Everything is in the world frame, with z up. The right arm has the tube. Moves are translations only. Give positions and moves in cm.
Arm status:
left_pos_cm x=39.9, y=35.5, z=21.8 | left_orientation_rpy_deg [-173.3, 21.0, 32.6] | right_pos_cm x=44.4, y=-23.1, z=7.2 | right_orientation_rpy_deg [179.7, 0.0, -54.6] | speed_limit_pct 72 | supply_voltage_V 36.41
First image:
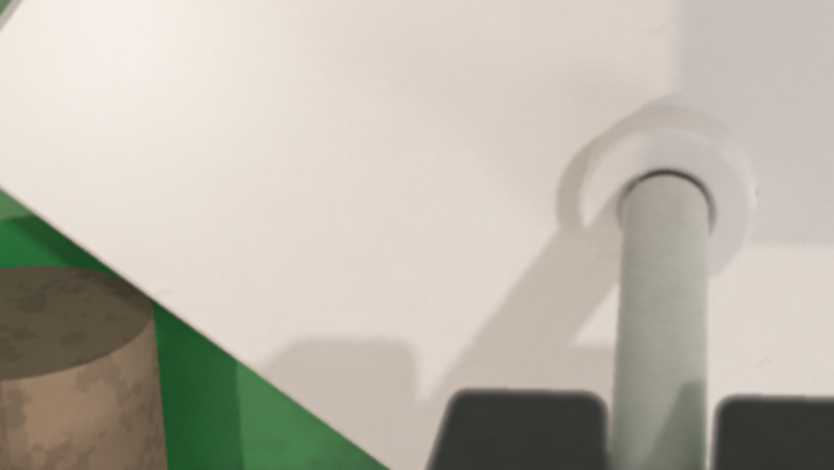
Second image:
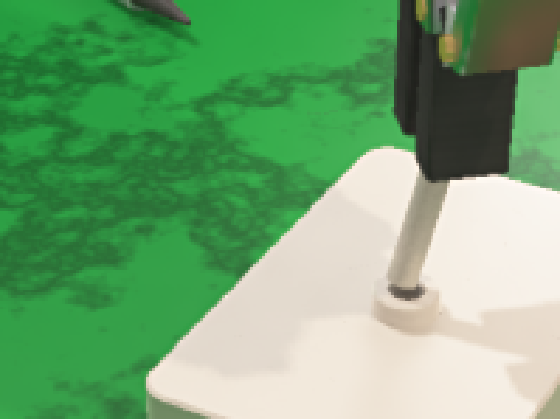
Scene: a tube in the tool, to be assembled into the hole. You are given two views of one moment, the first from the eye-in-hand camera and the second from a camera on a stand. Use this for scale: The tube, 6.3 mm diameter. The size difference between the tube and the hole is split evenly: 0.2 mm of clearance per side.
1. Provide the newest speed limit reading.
72%

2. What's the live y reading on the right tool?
-23.1 cm
